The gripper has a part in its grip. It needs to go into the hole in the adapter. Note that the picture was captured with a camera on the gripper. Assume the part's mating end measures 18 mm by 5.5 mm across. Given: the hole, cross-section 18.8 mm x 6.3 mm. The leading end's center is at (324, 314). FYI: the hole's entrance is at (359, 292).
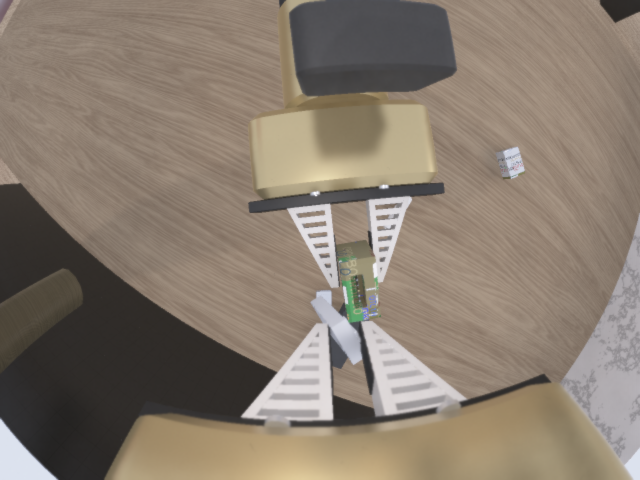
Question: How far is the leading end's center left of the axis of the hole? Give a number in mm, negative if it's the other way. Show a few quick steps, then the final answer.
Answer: Leading end at (324, 314), hole at (359, 292)
Gap along the axis ≈ 15.3 mm
Pushed straight in, it lands at (324, 297)
Its miss has a component of 35.4 px left
Scale that way ≈ 2.06 px/mm
Offset = 35.4 / 2.06 = 17.2 mm
Answer: 17.2
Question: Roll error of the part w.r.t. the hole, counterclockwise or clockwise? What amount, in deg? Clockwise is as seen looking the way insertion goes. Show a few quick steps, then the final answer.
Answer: Across its leading end, its midline runs from (319, 317) to (330, 310)
Matched to the hole, that would run from (318, 316) to (330, 312)
So it's rolled about 16° counterclockwise
Answer: 16° counterclockwise
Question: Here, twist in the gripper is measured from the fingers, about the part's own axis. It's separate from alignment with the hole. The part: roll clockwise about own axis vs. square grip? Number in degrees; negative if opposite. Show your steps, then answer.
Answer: Across its leading end, its midline runs from (319, 317) to (330, 310)
Square in the fingers, that would run from (318, 315) to (330, 313)
So it's rolled about 25° counterclockwise
Answer: -25
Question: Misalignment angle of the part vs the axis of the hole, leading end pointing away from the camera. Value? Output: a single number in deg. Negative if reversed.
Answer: 6
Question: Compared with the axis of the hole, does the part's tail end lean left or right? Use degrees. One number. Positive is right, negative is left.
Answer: 19
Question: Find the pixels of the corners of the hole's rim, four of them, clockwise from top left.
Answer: (350, 276), (363, 273), (367, 307), (354, 309)
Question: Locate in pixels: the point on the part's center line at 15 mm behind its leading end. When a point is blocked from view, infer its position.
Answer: (337, 328)
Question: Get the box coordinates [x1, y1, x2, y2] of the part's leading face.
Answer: [310, 294, 338, 332]
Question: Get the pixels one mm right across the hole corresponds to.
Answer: 2.0
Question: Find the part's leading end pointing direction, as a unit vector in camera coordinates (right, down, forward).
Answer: [-0.32, -0.13, 0.94]
